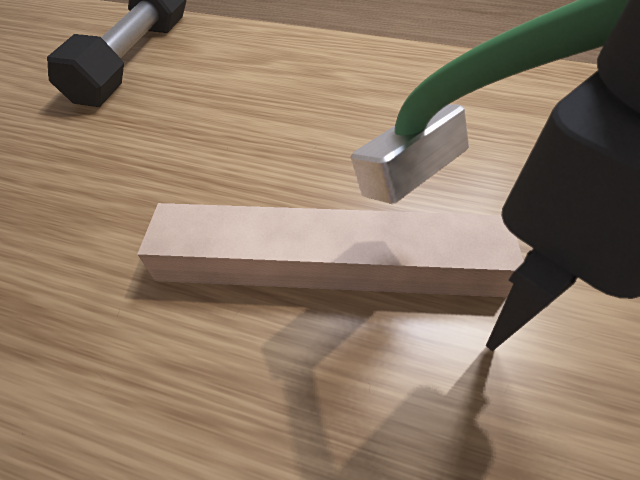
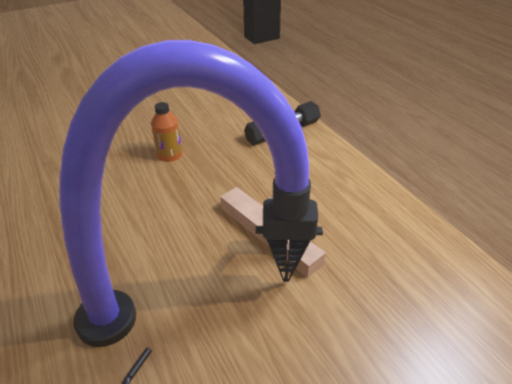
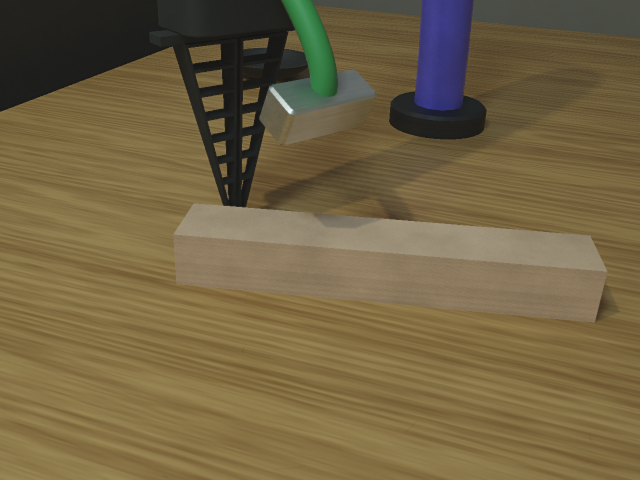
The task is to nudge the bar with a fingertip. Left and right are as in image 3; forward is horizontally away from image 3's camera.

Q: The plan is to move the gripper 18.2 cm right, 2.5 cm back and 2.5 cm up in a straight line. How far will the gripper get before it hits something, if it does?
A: All the way
